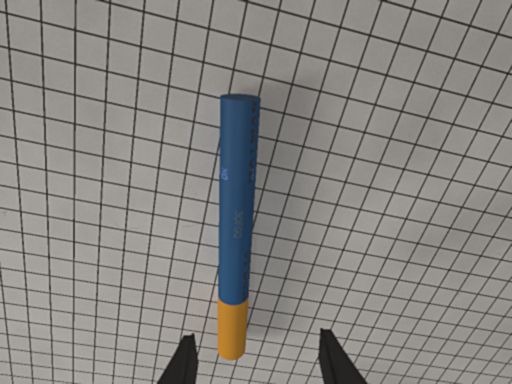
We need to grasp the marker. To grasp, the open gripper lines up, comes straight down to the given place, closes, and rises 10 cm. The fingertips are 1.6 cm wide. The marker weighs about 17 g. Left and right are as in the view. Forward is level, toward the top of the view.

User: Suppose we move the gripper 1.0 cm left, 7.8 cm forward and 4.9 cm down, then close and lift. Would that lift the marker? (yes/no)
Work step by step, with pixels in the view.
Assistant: Open fingertips: (174, 110) and (286, 106)
Their height above the table: 0.4 cm
Way in: clear.
The fingers overlap it by 1.2 cm from their tips.
Width at the pads: 1.6 cm
Once gripped, the pads press on it head-on.
Weight: about 17 g
Center of mass: (235, 246), 6.5 cm horizontally from the middle of where it's gripped
The pads can hold that.
Answer: yes
